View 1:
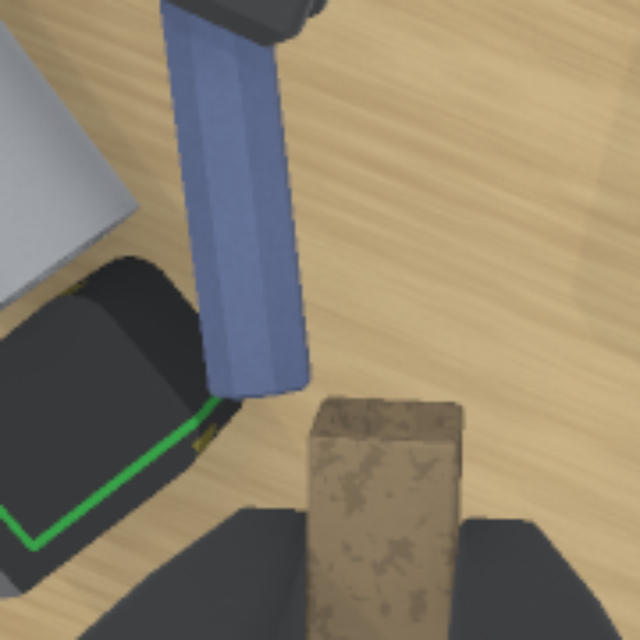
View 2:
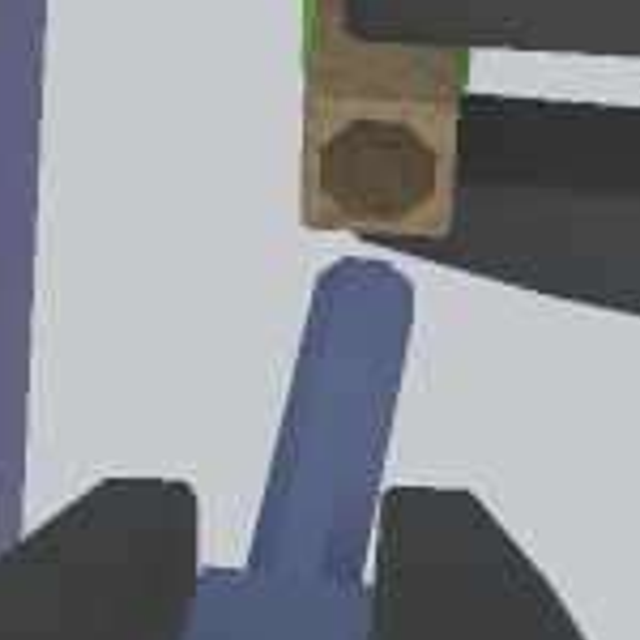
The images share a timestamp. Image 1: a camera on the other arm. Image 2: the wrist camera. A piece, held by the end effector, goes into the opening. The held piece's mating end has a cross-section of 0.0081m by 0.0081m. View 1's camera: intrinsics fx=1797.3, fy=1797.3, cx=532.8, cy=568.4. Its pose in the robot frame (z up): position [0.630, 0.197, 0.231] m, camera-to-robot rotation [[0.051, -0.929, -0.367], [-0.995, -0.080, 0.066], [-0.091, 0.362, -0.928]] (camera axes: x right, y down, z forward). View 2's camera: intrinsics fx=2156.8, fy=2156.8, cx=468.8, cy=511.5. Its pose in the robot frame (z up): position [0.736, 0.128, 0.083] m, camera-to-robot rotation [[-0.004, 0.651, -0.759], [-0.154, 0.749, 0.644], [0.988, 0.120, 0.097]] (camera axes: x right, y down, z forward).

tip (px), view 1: [261, 390]
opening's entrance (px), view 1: [388, 418]
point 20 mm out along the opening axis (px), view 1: [393, 176]
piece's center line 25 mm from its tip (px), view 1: [224, 79]
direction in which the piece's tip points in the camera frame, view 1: [0.08, 0.96, 0.27]
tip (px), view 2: [366, 292]
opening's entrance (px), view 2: [377, 171]
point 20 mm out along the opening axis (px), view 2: [368, 316]
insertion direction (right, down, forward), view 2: [0.00, -0.65, 0.76]
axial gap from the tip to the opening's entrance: 2 mm
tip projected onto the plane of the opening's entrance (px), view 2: [367, 279]
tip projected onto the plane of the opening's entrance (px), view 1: [261, 411]
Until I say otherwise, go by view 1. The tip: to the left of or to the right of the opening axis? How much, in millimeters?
left, 10 mm
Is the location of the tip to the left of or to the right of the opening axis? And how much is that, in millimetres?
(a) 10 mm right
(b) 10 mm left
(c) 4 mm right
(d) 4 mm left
b
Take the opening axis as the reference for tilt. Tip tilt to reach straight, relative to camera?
7° away from the camera.
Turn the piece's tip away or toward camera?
away
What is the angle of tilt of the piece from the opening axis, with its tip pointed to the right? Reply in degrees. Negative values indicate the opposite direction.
7
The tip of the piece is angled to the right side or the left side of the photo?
It is angled to the right side.
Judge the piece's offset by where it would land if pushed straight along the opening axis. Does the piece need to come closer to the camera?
Yes.
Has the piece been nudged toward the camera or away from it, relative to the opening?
Away from it
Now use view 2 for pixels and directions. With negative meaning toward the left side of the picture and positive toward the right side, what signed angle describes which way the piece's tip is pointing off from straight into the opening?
+6°
